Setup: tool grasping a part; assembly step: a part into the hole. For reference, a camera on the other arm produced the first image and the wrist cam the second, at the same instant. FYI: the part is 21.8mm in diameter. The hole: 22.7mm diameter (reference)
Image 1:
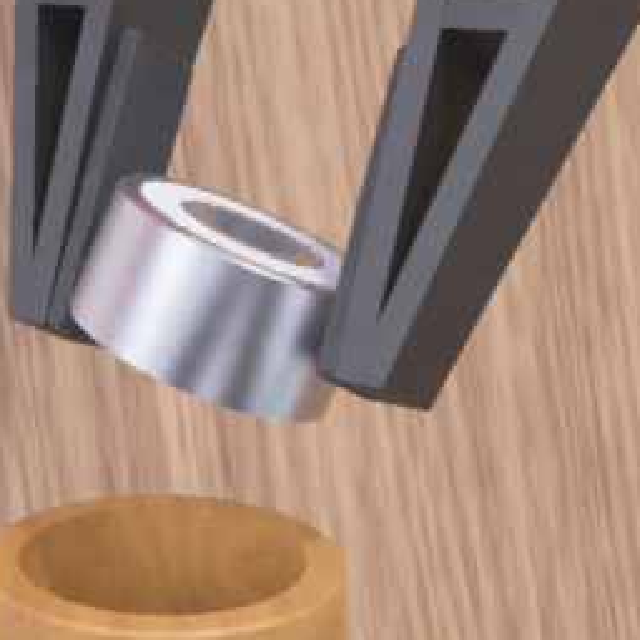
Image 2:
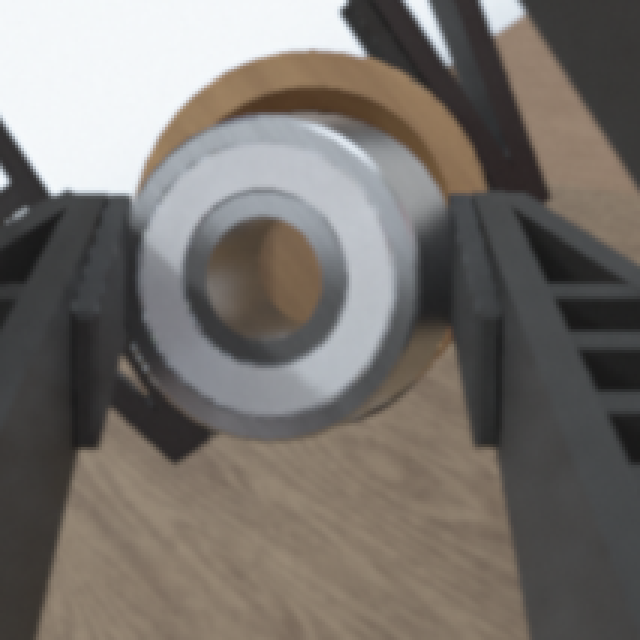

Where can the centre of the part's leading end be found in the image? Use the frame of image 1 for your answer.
(199, 354)
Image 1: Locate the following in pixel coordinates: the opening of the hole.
(163, 556)
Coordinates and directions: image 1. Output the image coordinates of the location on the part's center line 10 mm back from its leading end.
(250, 237)
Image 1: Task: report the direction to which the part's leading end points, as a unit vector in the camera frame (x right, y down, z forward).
[-0.38, 0.86, 0.33]
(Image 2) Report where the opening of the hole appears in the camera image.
(311, 225)
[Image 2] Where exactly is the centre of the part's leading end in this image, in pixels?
(313, 265)
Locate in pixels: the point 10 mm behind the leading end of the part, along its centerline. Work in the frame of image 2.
(265, 277)
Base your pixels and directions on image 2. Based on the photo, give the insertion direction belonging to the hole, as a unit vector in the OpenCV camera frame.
[-0.03, 0.27, 0.96]
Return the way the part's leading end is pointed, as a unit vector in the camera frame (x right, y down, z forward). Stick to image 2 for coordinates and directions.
[0.30, 0.08, 0.95]
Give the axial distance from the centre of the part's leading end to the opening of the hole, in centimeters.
1.53
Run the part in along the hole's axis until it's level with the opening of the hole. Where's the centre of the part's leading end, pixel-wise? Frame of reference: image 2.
(313, 287)
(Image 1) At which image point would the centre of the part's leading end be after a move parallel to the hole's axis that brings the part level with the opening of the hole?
(195, 537)
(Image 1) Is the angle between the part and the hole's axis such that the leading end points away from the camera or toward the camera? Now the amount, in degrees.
2° away
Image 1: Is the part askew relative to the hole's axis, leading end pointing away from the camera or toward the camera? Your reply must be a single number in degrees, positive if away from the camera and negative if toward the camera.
2
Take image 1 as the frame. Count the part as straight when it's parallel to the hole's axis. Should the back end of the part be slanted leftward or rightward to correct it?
It should be slanted leftward.
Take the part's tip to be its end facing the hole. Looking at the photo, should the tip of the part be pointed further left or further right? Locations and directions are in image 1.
It should be pointed further right.
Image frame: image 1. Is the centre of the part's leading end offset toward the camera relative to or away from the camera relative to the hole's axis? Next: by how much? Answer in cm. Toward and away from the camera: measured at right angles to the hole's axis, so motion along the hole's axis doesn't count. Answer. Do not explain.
0.41 cm away
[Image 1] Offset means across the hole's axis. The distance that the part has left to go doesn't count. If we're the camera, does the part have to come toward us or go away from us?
toward us
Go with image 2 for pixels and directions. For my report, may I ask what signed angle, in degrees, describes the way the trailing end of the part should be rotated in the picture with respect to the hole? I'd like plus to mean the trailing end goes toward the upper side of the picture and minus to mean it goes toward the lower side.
+11°
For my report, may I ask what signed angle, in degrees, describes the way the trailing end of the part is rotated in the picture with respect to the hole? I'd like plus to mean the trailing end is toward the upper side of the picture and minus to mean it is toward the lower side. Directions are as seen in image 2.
-11°
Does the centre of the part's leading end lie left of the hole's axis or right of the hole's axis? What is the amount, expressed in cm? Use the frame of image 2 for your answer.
0.02 cm right
